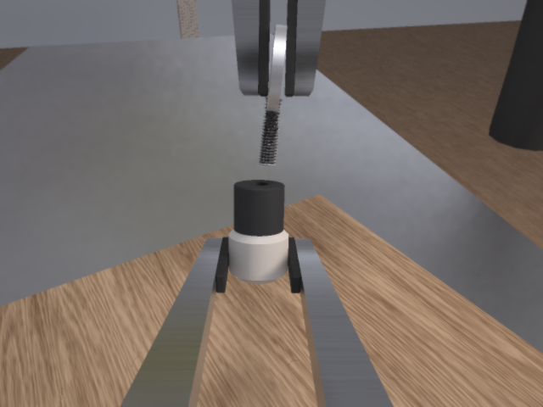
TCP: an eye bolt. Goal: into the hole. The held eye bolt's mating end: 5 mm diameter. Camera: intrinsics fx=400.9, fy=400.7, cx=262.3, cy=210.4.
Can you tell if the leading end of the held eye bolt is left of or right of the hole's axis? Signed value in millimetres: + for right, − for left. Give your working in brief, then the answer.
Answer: Tip at [267, 164], hole at [259, 183]
Gap along the axis ≈ 6.1 mm
Pushed straight in, it lands at [266, 186]
Its miss has a component of 7.6 px right
Scale that way ≈ 3.55 px/mm
Offset = 7.6 / 3.55 = 2.1 mm
Answer: 2.1

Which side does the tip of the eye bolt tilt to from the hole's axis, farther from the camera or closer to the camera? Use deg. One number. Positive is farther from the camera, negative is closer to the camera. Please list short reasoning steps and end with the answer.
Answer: If it were straight, the eye bolt would be seen about 82° from end-on
It's seen about 83° from end-on
Its rear end leans 83 - 82 = 1° farther from the camera, so its tip points closer to the camera
Answer: -1

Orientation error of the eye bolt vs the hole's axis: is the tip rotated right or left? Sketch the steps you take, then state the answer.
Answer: Tip at [267, 164]
30 mm back along its center line: [278, 48]
If it were straight, that would be at [268, 47]
The difference has a component of 9.7 px right
At about 3.9 px/mm, that's 9.7 / 3.9 = 2.5 mm
Its rear end leans asin(2.5 / 30) = 5° that way, so its tip points left
Answer: Left

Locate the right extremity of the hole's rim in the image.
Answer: [268, 184]

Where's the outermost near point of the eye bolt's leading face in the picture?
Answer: [267, 165]
